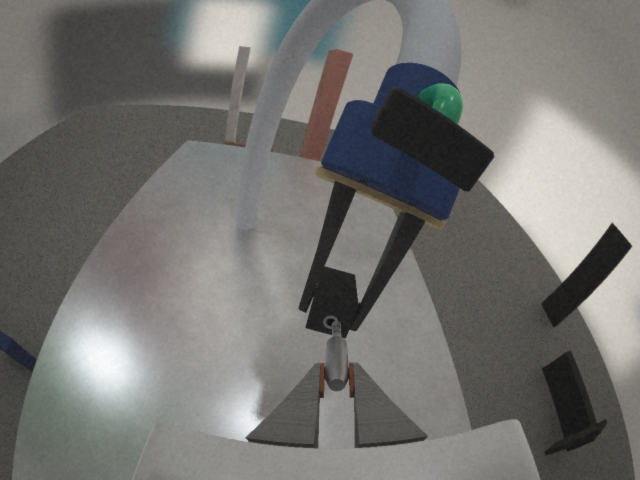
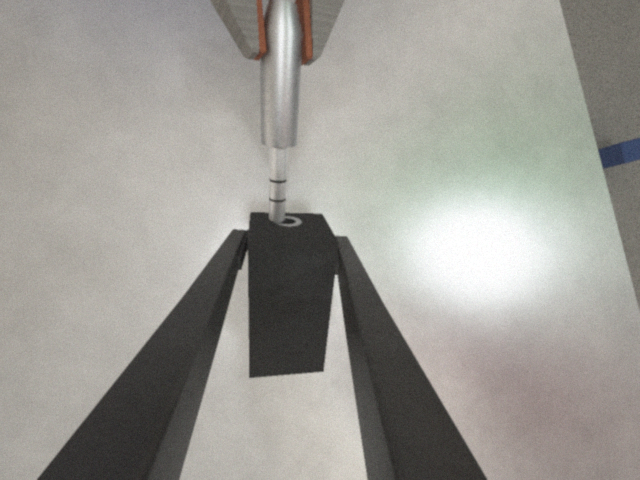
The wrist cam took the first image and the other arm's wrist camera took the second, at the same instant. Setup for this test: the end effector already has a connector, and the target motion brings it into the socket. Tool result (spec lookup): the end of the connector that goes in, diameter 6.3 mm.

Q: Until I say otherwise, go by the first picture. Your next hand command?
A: Swing the connector's rear end 5° away from the camera, pivoting on its tip. Move the connector 4.1 mm left and 0.8 mm toward the camera. Then push it straight in.
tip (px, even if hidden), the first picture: [336, 323]
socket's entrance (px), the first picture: [330, 322]
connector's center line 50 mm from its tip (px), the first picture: [336, 363]
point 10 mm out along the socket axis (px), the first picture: [330, 329]
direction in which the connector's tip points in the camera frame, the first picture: [0.06, -0.15, 0.99]
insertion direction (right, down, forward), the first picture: [0.09, -0.24, 0.97]
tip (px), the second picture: [276, 220]
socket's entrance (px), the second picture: [287, 221]
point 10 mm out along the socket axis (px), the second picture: [288, 197]
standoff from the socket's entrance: 0.3 mm
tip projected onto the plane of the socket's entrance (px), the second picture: [276, 221]
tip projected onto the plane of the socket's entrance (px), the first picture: [336, 323]

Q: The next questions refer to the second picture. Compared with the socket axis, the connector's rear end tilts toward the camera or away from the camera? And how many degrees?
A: toward, 6°

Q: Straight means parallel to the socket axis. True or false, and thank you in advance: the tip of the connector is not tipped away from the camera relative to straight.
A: False
